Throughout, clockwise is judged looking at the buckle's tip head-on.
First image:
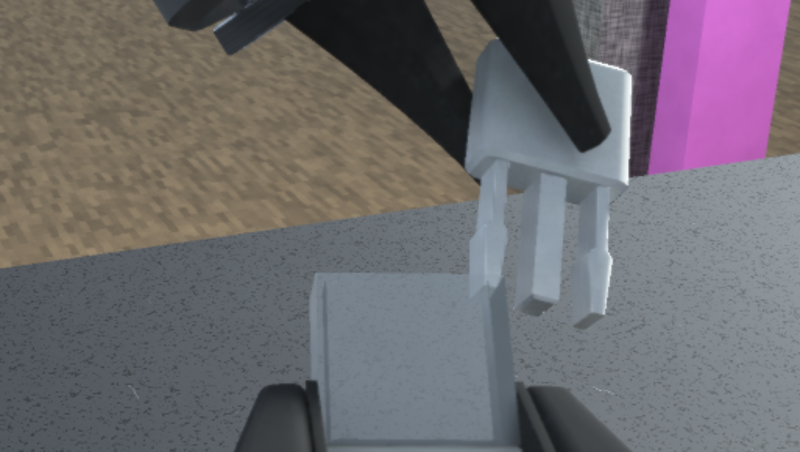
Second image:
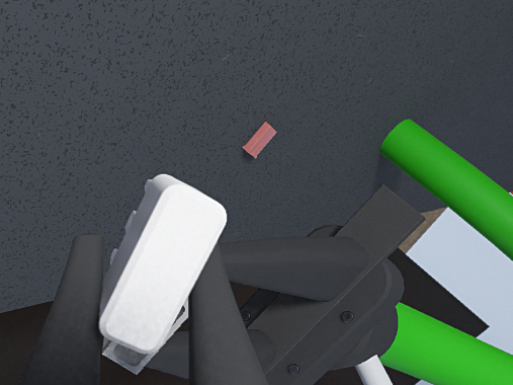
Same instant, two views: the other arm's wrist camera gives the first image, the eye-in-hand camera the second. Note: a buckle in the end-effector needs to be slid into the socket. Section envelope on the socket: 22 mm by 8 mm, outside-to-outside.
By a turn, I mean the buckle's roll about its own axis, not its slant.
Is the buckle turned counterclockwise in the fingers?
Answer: yes
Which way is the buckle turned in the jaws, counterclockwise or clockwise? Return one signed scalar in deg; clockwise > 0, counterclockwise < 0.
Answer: -26
